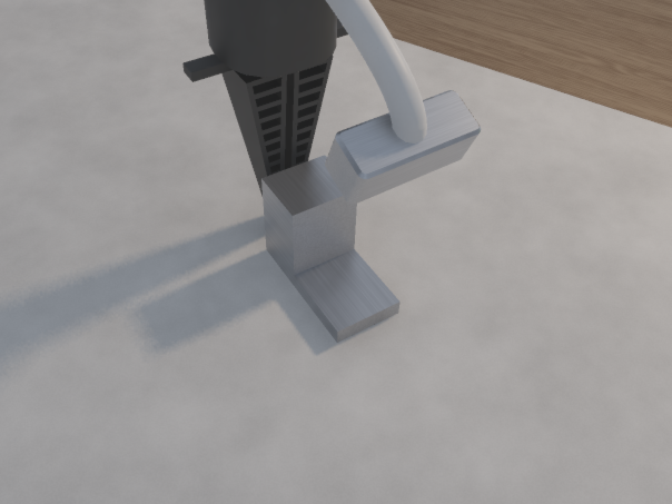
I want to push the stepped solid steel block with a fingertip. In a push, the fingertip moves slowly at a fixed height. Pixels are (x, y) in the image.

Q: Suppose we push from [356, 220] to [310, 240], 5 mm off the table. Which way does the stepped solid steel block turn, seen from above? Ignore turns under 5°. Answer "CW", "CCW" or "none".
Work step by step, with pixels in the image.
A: In the image, it goes mostly left.
The center of mass is at [316, 235]. Projected to the push's height, it's at [316, 257].
The push's line passes above the center of mass.
Pushing left, above the center of mass, turns it counterclockwise.
Answer: CCW
